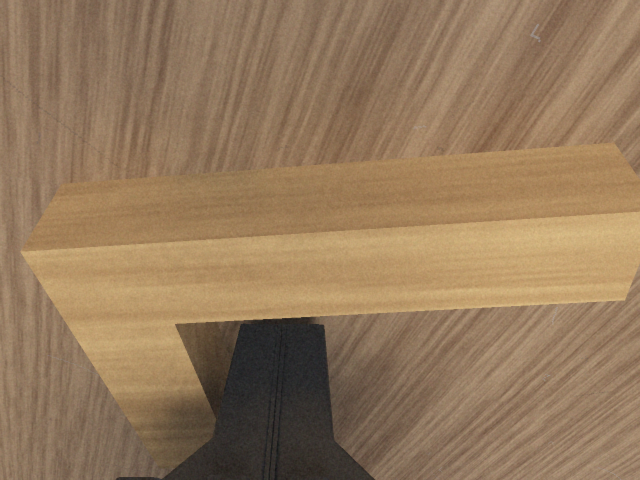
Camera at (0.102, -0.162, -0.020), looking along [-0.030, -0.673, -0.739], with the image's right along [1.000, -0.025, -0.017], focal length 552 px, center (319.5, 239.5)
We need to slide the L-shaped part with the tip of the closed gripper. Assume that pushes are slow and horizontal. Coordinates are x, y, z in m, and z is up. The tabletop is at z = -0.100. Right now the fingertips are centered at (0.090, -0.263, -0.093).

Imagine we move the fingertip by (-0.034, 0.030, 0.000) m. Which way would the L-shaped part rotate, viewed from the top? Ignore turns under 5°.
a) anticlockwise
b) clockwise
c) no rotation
b

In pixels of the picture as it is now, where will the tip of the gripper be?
(90, 262)

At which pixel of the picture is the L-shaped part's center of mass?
(265, 295)

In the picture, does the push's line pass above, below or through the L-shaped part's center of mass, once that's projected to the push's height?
Below it
